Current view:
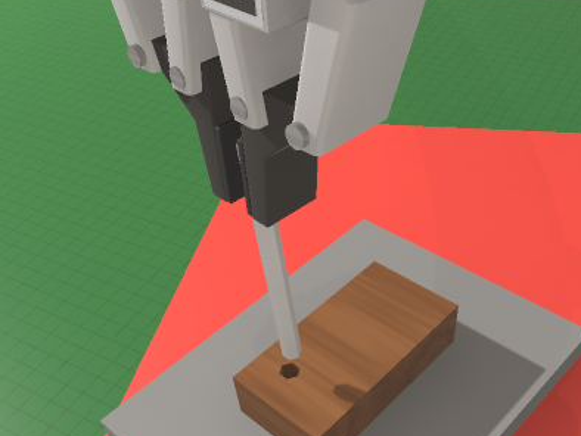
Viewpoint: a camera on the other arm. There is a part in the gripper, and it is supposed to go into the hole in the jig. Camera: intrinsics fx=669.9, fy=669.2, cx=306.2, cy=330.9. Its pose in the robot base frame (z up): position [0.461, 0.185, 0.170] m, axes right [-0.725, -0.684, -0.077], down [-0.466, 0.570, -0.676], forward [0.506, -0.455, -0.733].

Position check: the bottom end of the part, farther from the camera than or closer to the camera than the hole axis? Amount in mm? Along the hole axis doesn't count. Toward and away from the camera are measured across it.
closer, 1 mm
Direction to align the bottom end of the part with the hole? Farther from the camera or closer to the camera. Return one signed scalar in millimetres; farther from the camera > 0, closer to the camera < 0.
1
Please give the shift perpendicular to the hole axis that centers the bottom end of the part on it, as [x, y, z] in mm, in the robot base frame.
[1.6, 0.6, 0.0]
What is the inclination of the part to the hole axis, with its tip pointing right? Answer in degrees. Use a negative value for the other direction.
2
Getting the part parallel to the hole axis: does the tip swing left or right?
left
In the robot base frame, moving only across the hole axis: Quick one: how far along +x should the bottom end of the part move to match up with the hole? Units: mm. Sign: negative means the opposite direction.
2
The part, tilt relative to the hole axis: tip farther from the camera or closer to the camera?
farther
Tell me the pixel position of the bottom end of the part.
(292, 353)
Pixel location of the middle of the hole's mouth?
(289, 370)
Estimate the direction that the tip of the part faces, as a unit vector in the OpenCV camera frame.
[0.11, 0.65, 0.75]
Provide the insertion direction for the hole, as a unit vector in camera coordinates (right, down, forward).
[0.08, 0.68, 0.73]
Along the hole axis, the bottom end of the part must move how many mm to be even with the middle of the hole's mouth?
9 mm
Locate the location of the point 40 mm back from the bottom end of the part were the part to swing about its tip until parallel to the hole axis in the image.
(277, 246)
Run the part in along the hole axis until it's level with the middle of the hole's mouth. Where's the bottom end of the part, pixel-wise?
(294, 372)
